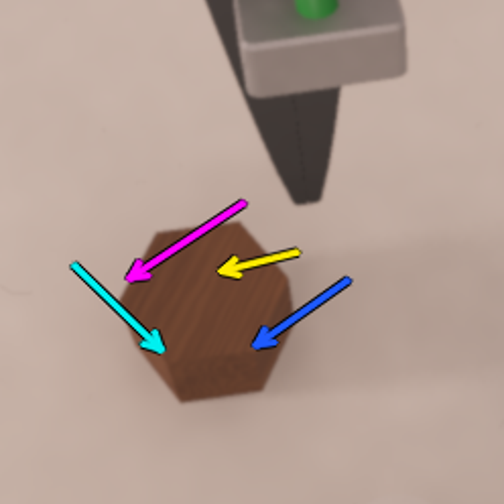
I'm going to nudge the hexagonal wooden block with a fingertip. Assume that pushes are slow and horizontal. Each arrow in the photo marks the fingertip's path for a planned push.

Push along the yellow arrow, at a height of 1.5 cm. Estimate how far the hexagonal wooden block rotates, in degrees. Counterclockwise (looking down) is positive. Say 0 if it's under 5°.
24
